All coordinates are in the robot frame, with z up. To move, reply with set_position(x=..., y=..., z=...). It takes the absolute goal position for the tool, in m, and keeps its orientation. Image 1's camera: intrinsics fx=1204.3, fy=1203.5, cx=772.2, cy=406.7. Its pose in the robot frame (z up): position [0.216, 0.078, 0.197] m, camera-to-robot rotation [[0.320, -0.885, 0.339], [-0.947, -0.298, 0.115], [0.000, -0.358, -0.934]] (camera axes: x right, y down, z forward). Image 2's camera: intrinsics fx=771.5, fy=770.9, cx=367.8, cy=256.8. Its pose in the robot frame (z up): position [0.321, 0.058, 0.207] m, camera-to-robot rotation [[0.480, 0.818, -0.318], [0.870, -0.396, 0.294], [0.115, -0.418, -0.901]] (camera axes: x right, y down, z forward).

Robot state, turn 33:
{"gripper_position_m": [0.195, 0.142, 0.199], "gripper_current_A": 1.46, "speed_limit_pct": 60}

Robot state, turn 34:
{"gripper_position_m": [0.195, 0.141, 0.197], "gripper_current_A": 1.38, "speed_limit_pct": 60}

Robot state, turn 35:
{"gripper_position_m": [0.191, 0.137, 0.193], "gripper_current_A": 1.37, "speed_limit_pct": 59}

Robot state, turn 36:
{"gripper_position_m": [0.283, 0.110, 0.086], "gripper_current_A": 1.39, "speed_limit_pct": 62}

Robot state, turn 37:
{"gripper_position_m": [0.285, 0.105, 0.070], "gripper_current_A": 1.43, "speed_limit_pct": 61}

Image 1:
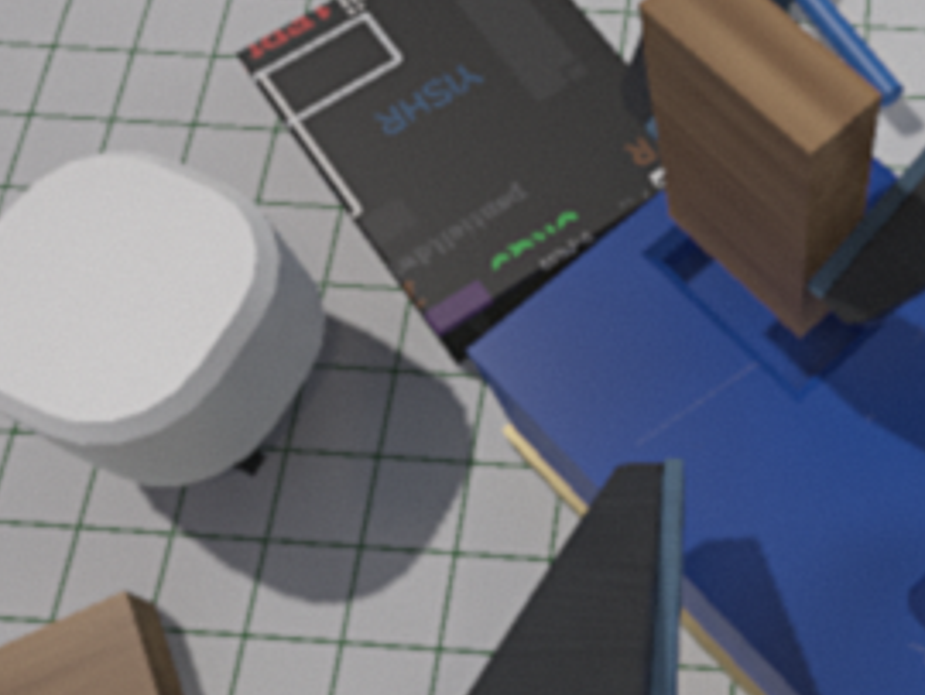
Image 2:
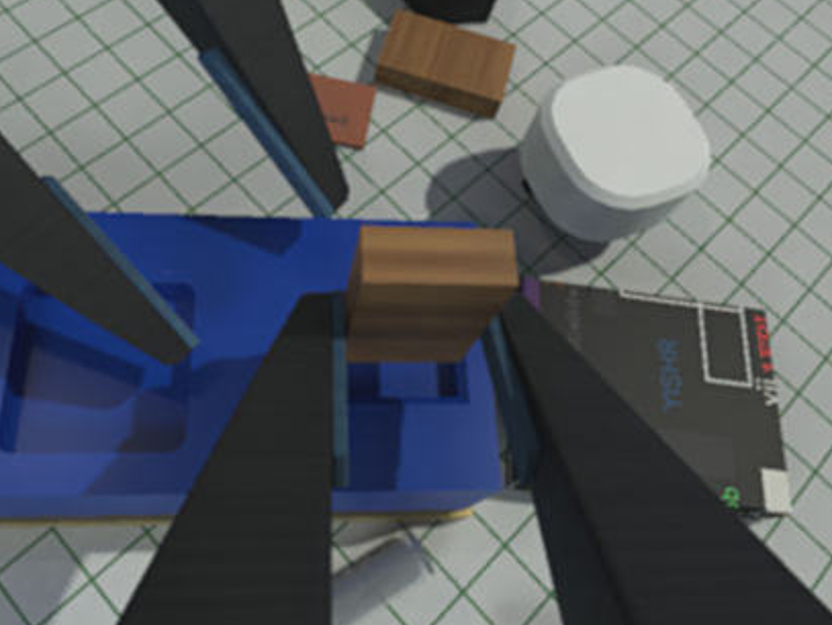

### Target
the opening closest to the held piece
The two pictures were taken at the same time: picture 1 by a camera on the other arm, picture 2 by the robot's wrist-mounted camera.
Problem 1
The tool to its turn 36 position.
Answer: set_position(x=0.283, y=0.110, z=0.086)

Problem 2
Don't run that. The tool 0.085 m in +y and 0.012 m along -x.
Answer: set_position(x=0.273, y=0.190, z=0.070)

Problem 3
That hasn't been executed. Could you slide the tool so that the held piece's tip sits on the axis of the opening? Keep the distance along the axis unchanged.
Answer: set_position(x=0.287, y=0.105, z=0.070)
